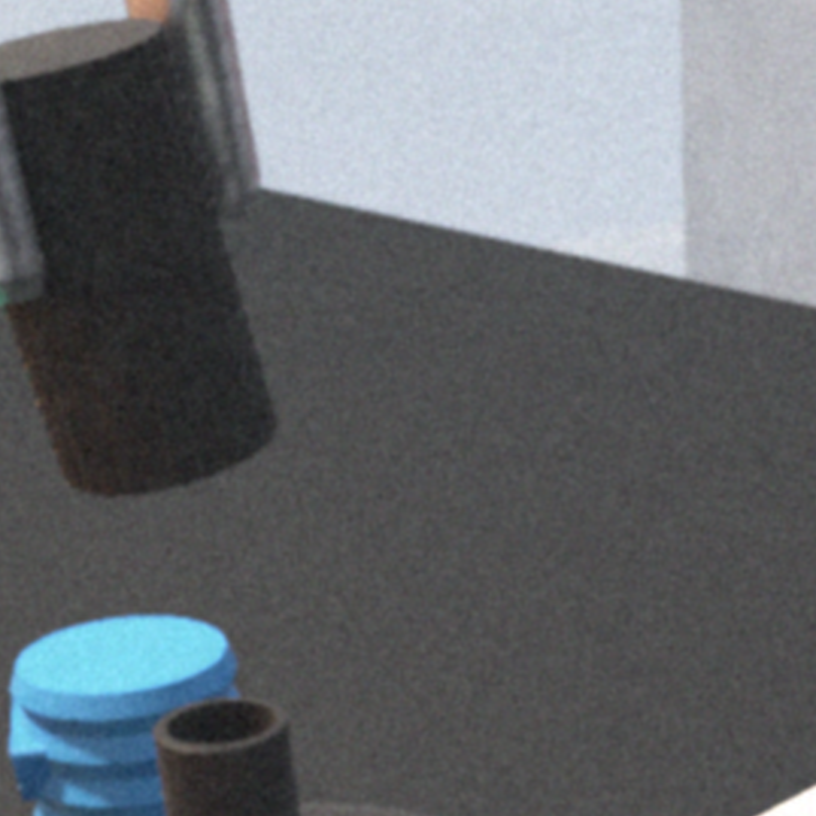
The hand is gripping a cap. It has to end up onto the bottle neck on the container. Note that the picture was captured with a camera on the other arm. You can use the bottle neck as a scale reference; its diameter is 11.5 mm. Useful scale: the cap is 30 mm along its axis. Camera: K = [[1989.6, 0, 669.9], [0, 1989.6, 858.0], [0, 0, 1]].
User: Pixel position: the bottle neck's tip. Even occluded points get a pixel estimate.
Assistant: x=221, y=722
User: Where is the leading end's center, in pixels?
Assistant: x=172, y=449
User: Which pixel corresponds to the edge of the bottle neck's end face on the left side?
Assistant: x=153, y=730
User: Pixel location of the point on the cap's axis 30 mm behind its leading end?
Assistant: x=44, y=54
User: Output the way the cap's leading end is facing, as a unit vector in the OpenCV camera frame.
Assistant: [0.16, 0.82, 0.55]
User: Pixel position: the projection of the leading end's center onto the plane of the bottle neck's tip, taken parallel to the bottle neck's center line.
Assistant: x=212, y=733
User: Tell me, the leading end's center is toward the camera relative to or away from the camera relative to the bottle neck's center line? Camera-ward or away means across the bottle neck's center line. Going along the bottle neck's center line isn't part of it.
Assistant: Toward
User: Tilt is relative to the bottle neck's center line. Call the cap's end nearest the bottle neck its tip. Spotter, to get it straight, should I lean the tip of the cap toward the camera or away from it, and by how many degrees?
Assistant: Toward the camera, 3.9°
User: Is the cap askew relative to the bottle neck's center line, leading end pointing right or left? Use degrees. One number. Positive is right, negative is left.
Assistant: 9.3
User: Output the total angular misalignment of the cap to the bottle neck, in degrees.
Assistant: 10.1 degrees
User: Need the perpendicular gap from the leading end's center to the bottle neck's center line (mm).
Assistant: 2 mm
